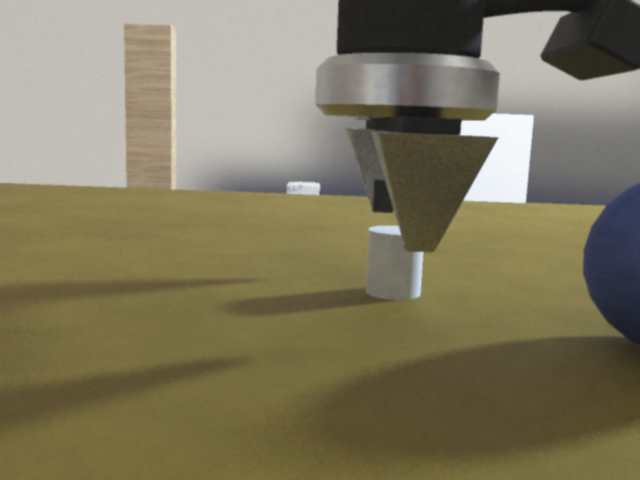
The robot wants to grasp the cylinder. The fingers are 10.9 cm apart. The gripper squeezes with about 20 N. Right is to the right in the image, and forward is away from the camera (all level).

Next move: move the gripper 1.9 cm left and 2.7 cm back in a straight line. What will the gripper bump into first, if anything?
Nothing
